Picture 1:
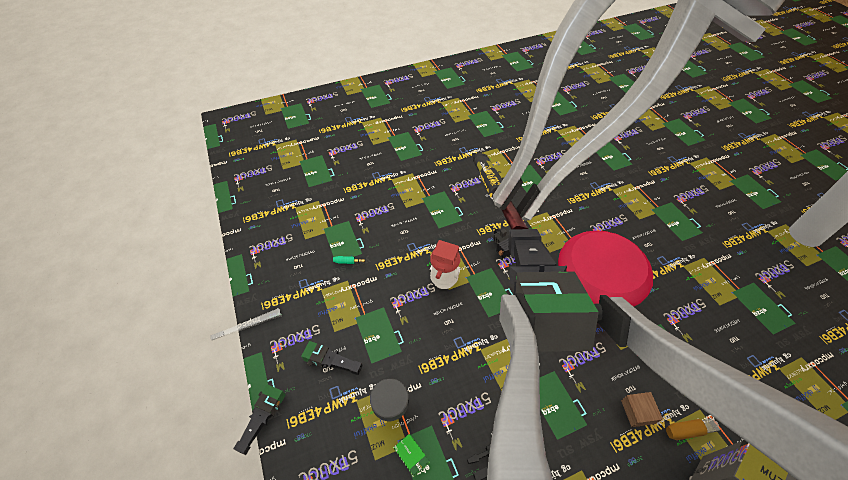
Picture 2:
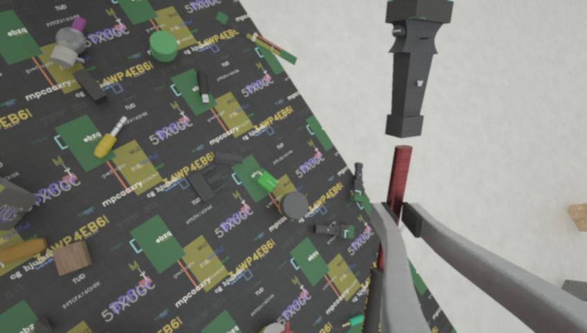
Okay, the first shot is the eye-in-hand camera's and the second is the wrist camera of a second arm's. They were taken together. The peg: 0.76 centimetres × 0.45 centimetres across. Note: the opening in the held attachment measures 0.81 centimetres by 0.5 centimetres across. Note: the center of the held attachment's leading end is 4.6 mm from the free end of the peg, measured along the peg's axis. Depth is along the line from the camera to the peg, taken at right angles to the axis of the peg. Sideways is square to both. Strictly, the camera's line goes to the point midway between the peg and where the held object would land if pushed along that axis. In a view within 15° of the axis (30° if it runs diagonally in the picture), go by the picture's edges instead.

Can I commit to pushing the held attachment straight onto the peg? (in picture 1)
No. Swing the held attachment's back end 2 degrees to the right and 2 degrees toward the viewer, pivoting on its leading end. Roll it 16 degrees clockwise, as seen from its back end. Shift the held attachment 0.9 mm to the right and 1.4 mm toward the viewer. Then push it straight on.

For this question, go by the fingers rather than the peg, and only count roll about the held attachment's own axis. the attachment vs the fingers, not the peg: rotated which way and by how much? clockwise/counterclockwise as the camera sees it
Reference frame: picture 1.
counterclockwise, 4°

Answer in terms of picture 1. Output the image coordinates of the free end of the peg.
[521, 231]

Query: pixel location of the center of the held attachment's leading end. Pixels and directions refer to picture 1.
[522, 238]

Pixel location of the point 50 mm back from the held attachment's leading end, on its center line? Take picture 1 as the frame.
[549, 301]

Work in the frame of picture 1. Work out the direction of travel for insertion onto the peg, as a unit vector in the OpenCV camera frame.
[0.02, -0.36, 0.93]

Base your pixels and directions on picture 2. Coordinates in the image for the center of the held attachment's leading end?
[402, 135]

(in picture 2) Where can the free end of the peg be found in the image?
[403, 146]

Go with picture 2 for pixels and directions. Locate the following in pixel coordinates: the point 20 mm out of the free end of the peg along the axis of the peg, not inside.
[412, 98]

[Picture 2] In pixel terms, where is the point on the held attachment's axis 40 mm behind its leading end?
[416, 30]

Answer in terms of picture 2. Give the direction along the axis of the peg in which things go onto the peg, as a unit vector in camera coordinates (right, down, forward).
[-0.03, 0.93, 0.36]

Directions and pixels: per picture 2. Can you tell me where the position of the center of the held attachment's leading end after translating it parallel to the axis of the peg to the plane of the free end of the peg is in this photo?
[401, 145]

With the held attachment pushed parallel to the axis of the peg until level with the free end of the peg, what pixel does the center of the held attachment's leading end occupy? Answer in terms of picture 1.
[520, 234]

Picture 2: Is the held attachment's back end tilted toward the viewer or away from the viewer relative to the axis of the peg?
Away

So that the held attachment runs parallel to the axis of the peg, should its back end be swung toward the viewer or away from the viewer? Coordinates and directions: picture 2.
Toward
